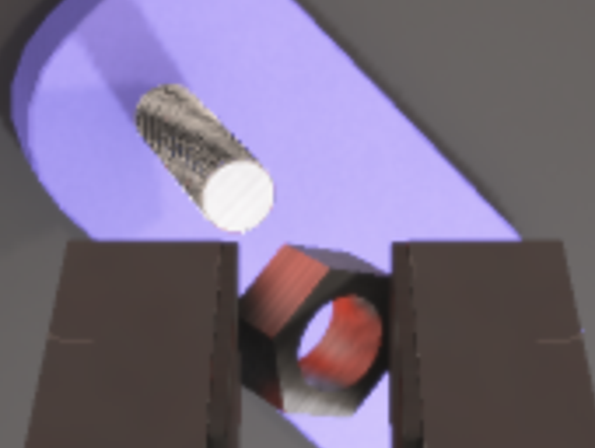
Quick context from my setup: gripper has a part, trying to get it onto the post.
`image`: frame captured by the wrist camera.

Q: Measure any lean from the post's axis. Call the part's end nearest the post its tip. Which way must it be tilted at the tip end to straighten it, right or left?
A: right

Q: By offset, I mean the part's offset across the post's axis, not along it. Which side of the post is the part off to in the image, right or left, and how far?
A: Left, 3 mm

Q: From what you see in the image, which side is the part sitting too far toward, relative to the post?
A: The left

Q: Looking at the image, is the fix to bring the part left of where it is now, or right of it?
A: The fix is to bring it right.
